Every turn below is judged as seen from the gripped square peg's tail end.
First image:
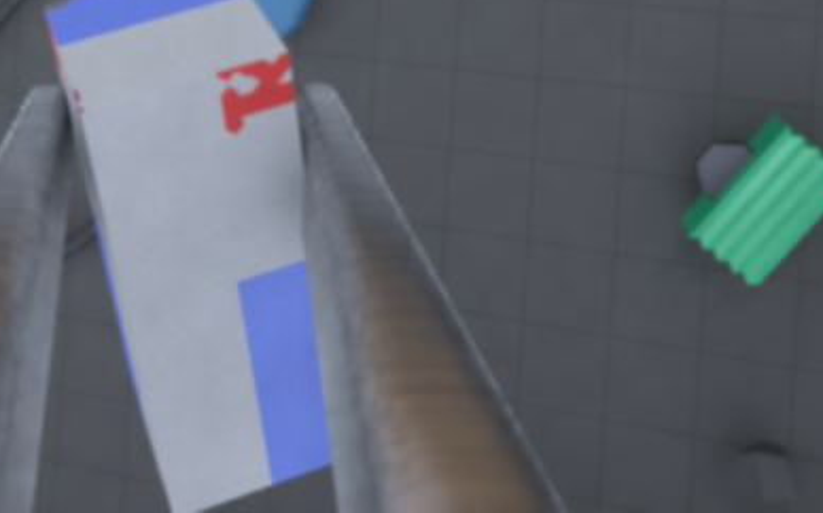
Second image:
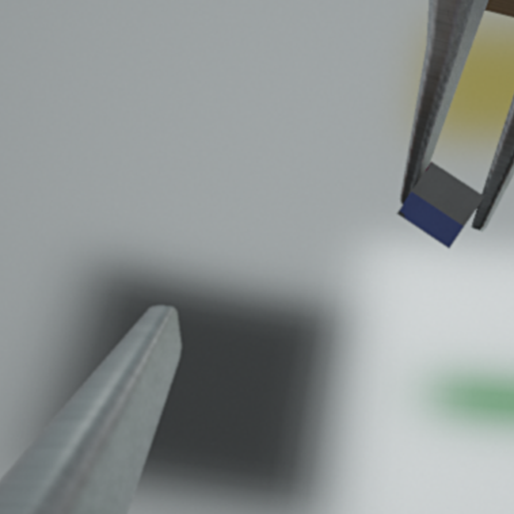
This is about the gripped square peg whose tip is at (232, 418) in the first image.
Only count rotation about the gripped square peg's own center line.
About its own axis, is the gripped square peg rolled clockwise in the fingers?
No
